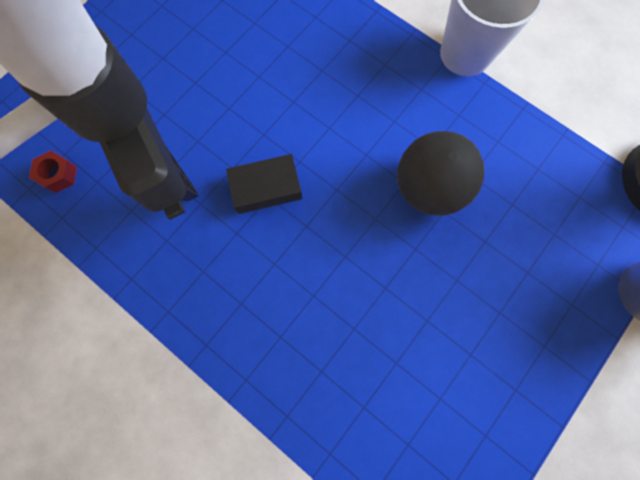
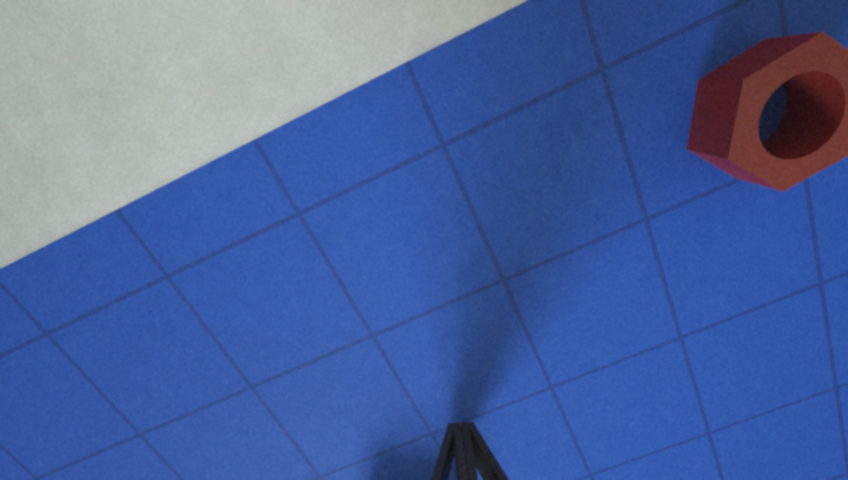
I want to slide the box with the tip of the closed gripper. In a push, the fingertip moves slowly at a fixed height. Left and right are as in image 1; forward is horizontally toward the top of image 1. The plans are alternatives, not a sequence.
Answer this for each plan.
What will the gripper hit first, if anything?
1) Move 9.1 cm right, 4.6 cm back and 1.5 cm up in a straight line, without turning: The box
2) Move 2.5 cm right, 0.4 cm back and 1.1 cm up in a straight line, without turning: Nothing
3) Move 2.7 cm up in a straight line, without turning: Nothing
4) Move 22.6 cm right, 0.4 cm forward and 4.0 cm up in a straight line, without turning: The box
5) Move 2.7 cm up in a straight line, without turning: Nothing
